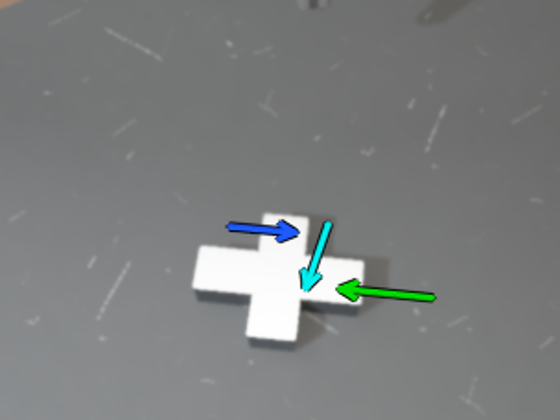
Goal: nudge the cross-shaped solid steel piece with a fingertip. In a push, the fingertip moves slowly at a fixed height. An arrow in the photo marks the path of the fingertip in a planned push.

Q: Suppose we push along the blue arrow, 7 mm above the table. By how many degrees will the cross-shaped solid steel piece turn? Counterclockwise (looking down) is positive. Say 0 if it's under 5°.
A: -28
